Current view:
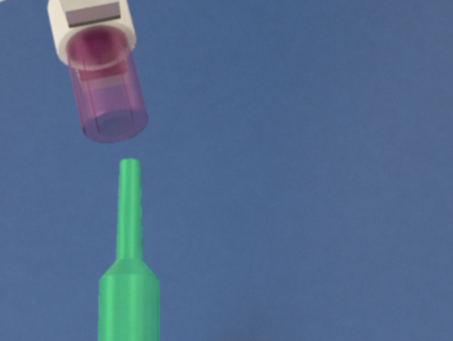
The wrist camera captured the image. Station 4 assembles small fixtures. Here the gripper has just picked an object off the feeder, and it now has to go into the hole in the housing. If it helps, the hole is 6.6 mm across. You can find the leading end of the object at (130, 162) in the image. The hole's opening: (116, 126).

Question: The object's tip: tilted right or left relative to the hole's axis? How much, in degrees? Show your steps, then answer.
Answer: Tip at (130, 162)
20 mm back along its center line: (129, 284)
If it were straight, that would be at (157, 278)
The difference has a component of 29.5 px left
At about 6.55 px/mm, that's 29.5 / 6.55 = 4.5 mm
Its tail end leans asin(4.5 / 20) = 13° that way, so its tip points right
Answer: Right, 13°
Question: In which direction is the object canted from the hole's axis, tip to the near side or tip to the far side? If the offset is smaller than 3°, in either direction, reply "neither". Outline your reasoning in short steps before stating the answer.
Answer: If it were straight, the object would be seen about 63° from end-on
It's seen about 68° from end-on
Its tail end leans 68 - 63 = 5° to the far side, so its tip points to the near side
Answer: Near side
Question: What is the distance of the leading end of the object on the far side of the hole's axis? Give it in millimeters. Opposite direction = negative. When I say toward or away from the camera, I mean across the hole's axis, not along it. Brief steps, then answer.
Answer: Tip at (130, 162), hole at (116, 126)
Gap along the axis ≈ 11.8 mm
Pushed straight in, it lands at (115, 100)
Its miss has a component of 25.7 px to the near side
Scale that way ≈ 3.09 px/mm
Offset = 25.7 / 3.09 = 8.3 mm
Answer: -8.3
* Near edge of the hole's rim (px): (113, 117)
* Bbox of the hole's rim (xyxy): [97, 116, 134, 136]
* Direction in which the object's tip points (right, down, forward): [-0.02, -0.97, 0.25]
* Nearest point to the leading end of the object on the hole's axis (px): (130, 185)
